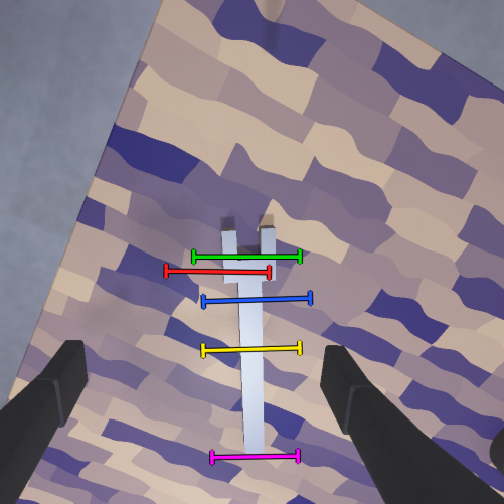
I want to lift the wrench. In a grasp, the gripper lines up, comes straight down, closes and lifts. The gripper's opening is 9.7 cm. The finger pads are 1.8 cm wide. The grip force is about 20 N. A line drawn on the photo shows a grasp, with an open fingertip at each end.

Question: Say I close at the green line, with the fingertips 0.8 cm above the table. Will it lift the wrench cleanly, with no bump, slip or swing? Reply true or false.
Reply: false
